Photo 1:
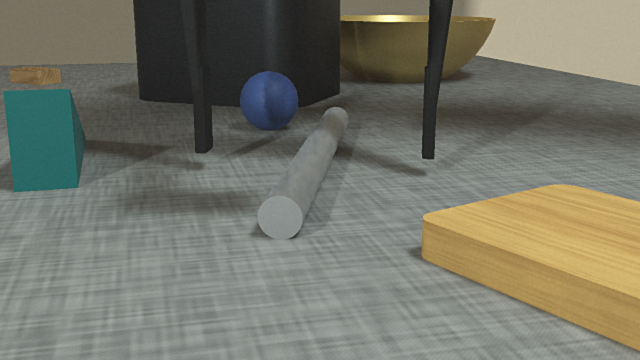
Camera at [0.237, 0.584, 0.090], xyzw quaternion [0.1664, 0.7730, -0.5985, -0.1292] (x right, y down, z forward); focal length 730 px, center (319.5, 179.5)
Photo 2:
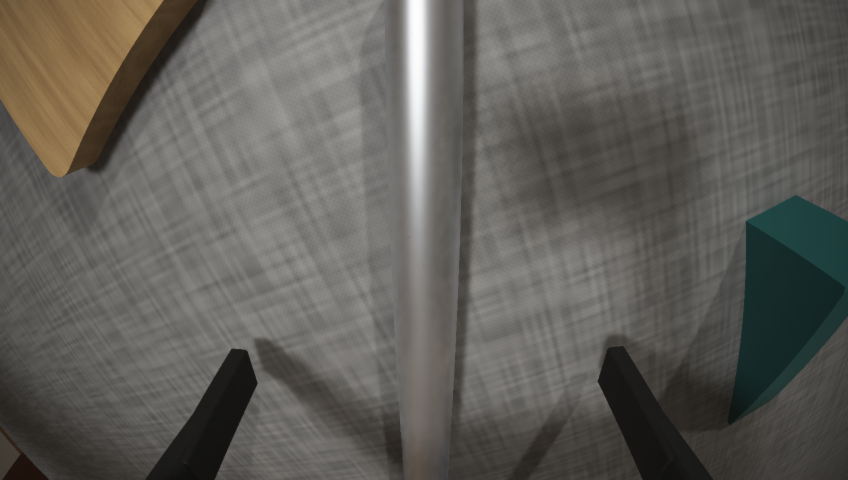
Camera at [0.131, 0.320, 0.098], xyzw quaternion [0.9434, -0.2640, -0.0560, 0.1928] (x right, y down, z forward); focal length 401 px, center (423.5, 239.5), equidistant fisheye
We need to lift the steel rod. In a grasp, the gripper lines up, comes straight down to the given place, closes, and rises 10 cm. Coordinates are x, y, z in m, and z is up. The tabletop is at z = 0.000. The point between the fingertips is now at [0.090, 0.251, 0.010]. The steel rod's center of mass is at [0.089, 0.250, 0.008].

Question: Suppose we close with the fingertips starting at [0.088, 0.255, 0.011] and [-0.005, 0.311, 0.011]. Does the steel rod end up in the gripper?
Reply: No.
